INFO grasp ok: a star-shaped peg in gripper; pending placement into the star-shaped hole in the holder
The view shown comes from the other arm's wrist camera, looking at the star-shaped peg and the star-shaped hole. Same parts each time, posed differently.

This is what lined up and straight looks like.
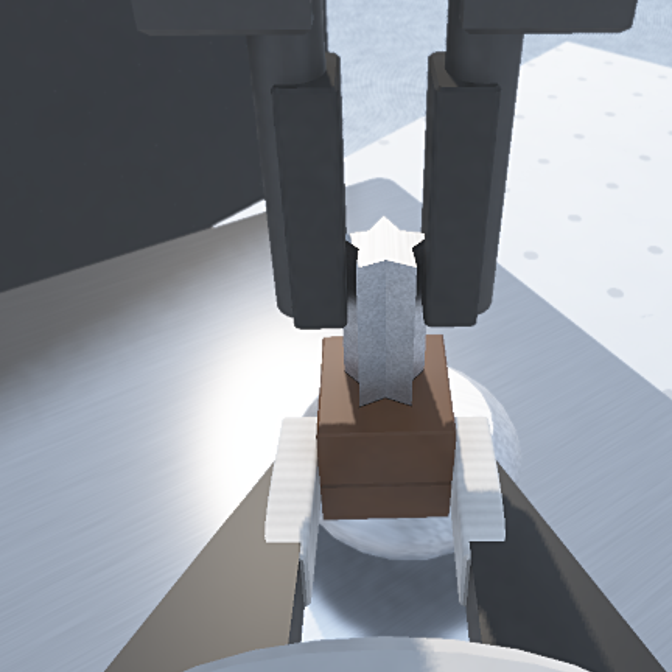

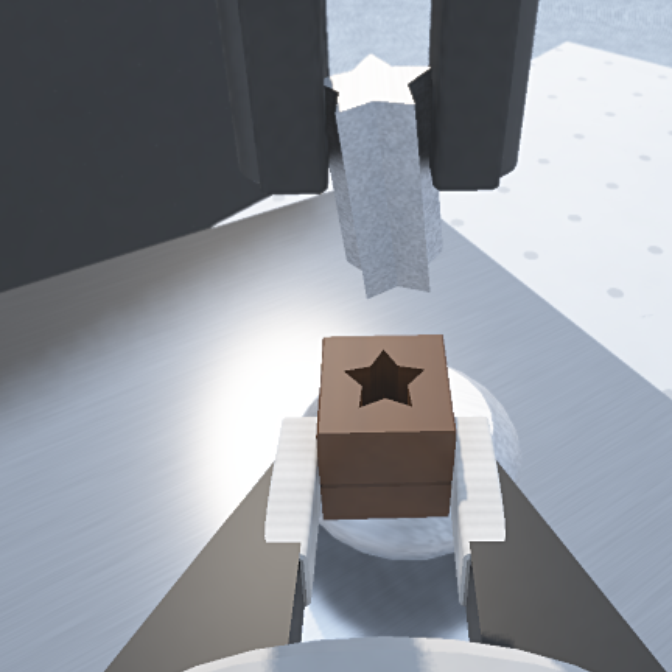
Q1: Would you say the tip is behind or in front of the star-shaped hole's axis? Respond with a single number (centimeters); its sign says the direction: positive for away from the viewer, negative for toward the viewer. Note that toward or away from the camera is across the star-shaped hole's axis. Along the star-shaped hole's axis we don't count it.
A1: -0.6
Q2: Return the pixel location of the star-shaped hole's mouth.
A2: (384,380)
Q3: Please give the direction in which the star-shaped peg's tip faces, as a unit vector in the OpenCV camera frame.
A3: [0.10, 0.75, 0.65]
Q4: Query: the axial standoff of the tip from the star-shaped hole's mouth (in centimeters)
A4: 2.9 cm
